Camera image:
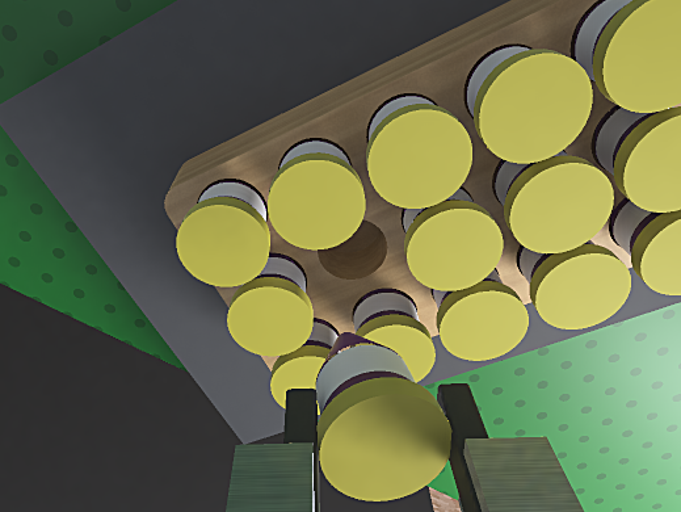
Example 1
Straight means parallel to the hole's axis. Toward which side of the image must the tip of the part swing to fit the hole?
Right

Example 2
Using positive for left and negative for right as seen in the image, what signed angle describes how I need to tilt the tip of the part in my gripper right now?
-8°

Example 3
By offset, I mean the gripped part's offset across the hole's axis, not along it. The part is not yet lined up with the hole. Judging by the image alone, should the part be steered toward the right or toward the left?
Toward the right

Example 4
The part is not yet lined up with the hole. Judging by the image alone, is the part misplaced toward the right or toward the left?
Toward the left

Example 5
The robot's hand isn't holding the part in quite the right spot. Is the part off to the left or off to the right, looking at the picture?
It's off to the left.

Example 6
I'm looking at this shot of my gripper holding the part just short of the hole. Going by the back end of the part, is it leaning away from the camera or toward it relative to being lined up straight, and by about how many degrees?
Toward the camera, 7°

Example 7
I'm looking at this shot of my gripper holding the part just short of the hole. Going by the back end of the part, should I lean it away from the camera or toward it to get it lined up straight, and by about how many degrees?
Away from the camera, 7°

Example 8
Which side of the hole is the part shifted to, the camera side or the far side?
The far side, 2.3 mm.

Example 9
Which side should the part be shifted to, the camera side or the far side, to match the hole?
The camera side, 2.3 mm.
